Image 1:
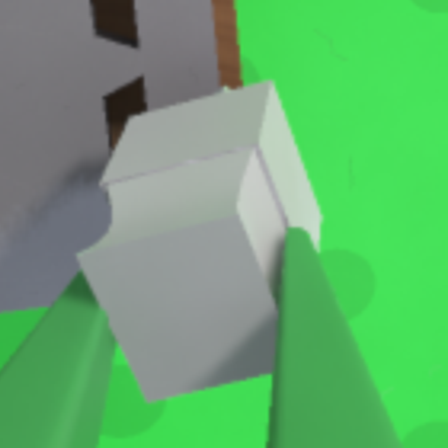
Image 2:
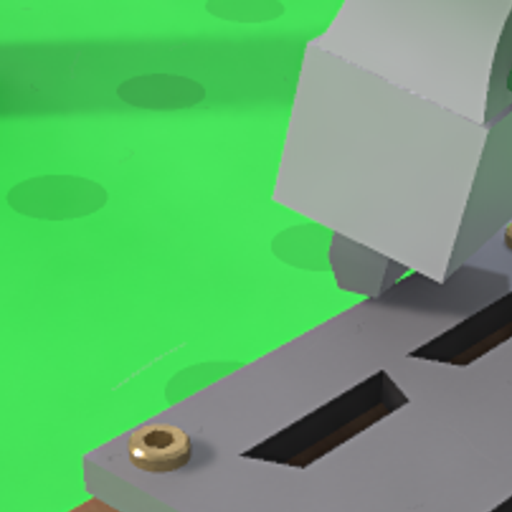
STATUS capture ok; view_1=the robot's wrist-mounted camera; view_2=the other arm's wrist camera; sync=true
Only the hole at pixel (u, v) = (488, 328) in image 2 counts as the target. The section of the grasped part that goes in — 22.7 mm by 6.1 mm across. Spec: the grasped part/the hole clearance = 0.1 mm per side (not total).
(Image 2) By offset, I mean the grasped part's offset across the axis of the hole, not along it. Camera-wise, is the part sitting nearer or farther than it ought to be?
farther
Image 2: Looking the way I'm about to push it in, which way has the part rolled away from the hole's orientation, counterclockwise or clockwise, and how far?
Counterclockwise, 14.0°.
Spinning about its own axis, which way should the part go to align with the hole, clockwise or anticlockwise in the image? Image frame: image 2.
It should go clockwise.
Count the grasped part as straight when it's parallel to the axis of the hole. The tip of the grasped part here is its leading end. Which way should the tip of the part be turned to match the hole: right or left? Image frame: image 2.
Right
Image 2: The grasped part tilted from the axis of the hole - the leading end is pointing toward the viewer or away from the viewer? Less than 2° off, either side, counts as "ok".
ok
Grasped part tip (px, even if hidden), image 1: (235, 137)
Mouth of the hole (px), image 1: (130, 146)
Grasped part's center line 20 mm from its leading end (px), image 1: (218, 205)
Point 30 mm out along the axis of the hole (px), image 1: (120, 233)
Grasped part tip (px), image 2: (382, 272)
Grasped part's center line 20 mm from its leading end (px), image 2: (424, 123)
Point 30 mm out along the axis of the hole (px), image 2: (508, 82)
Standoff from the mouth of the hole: 0.9 mm
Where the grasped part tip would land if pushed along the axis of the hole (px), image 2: (382, 279)
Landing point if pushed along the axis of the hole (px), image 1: (235, 135)
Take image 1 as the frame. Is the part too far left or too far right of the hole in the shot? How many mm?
Right, 16.1 mm
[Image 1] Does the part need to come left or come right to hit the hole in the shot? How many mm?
Left, 16.1 mm
